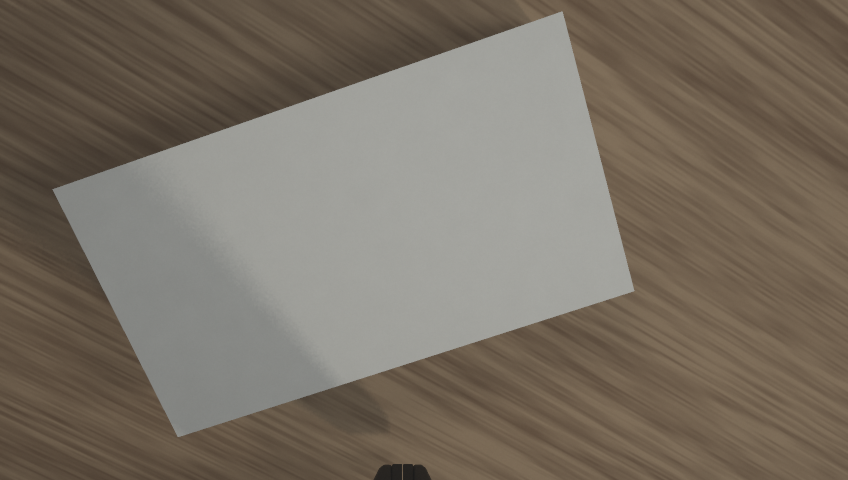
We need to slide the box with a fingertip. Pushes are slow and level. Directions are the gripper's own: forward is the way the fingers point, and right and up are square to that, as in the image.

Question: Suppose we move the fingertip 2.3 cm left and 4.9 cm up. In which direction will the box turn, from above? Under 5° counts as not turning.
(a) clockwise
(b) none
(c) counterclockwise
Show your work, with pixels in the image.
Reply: The push goes from (402, 472) to (296, 274).
In the image, it goes mostly up.
The center of mass is at (359, 227). Projected to the push's height, it's at (360, 222).
The push's line passes left of the center of mass.
Pushing up, left of the center of mass, turns it clockwise.
Answer: a
